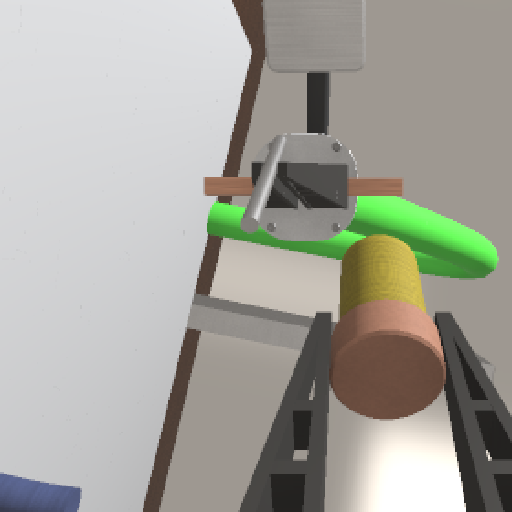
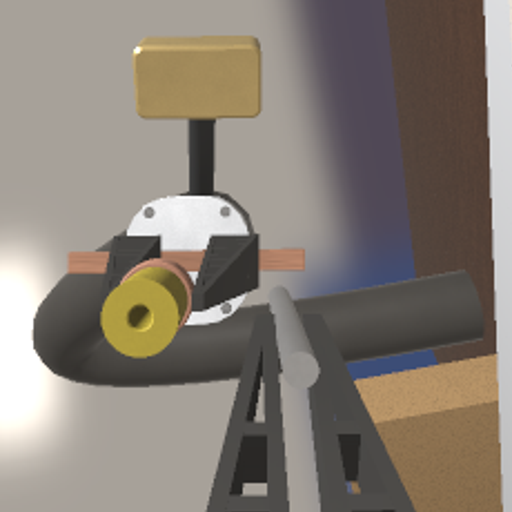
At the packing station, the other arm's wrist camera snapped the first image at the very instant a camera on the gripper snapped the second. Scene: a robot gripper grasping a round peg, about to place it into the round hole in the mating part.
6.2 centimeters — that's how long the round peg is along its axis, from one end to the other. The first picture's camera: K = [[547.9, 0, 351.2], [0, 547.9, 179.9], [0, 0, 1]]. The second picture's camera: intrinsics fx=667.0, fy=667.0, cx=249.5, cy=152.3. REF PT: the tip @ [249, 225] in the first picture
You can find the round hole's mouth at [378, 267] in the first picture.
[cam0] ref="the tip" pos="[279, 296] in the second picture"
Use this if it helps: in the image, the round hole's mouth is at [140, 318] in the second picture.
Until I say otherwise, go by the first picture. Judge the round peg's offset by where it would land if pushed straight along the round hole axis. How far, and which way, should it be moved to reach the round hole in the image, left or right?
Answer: 33.3 mm right
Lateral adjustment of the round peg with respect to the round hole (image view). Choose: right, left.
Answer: Right
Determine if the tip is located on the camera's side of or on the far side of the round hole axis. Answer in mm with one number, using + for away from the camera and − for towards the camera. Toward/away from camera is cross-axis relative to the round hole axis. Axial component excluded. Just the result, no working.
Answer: -1.6
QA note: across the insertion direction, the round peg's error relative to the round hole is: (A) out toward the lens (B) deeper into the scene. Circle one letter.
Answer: A
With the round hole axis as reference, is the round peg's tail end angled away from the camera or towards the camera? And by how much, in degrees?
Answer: 0°
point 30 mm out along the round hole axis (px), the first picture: [374, 210]
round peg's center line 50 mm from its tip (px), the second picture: [294, 349]
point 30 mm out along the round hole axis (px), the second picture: [116, 346]
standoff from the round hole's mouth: 10.4 mm
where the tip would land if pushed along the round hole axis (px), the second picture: [276, 290]
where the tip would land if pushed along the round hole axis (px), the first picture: [242, 246]
